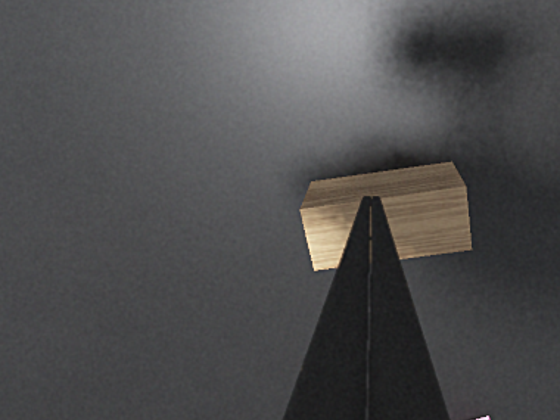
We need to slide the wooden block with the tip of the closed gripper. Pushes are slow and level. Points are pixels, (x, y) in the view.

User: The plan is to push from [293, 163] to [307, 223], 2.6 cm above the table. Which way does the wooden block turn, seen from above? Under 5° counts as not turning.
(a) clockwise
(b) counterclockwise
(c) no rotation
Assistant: b

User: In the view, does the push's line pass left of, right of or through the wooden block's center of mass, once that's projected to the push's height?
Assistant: Left of it

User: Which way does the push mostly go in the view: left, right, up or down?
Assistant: down
